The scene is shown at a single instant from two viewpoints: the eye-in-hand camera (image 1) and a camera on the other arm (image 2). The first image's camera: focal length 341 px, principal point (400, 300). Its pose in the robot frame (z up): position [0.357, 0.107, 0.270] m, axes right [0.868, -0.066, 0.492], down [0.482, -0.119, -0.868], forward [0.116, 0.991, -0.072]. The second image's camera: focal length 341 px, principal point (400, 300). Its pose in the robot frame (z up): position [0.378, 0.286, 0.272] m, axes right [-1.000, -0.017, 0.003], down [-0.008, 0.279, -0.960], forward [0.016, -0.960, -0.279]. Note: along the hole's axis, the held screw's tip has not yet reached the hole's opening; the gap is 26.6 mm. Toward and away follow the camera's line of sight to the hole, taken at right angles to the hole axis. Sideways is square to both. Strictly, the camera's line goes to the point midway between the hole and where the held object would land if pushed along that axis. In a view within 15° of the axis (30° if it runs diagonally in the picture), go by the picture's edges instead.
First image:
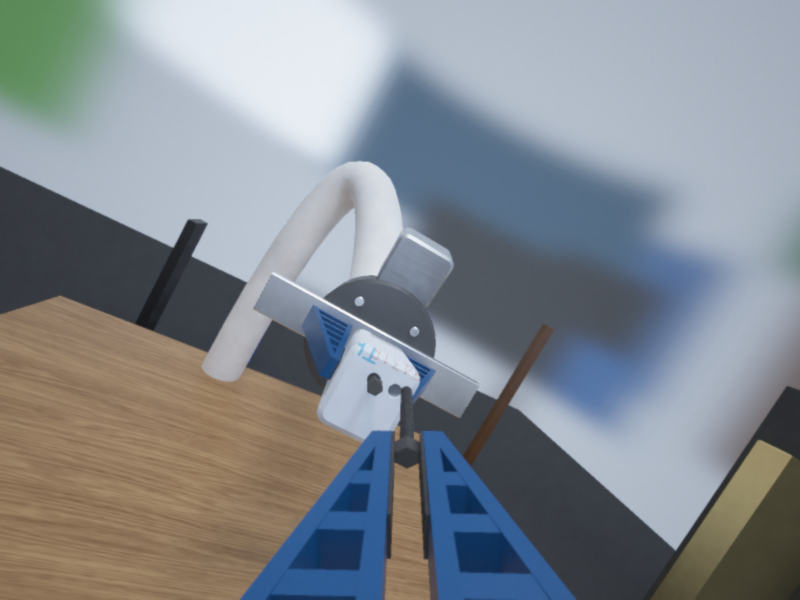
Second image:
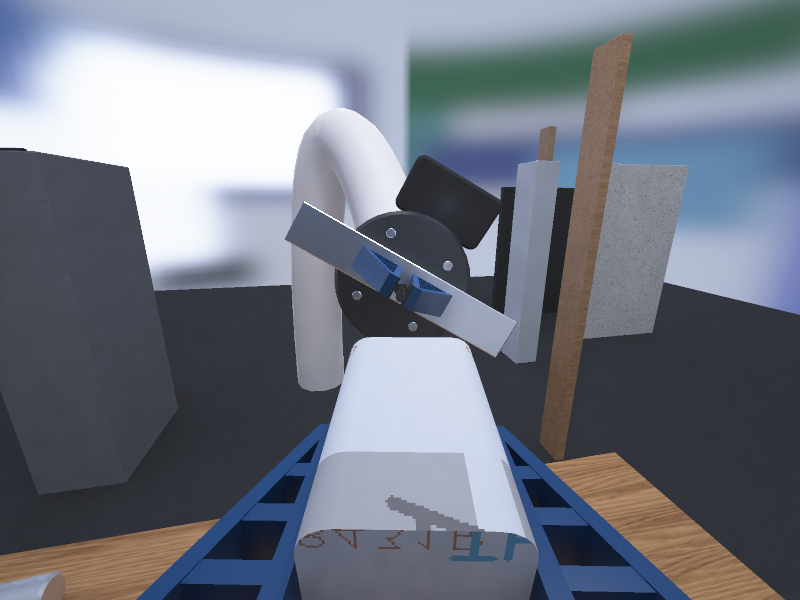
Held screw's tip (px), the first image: (406, 390)
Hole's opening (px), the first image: (394, 390)
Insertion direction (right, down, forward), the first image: [-0.12, -0.02, 0.99]
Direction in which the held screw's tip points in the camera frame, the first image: [0.01, -0.26, 0.97]
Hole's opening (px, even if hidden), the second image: (382, 368)
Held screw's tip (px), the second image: (400, 297)
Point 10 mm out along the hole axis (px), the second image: (385, 346)
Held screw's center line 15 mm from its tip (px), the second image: (401, 292)
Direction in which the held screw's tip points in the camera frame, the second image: [-0.02, 0.12, -0.99]
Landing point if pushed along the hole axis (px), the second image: (398, 342)
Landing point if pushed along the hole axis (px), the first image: (395, 367)
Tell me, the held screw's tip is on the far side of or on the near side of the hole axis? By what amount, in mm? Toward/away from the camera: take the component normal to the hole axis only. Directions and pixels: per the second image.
7.1 mm to the near side
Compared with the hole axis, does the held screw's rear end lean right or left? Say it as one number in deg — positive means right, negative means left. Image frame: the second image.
1
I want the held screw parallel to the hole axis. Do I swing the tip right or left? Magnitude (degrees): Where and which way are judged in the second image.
1° right
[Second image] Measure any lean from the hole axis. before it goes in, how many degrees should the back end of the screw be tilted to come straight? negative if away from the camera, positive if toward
+15°
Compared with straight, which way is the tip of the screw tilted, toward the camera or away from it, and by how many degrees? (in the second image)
Toward the camera, 15°
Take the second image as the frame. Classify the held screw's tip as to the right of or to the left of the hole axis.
Right
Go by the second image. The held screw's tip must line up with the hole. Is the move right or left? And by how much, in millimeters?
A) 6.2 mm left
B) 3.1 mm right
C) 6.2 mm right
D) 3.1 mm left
D
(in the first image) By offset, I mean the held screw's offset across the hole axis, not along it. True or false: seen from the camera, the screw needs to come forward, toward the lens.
False
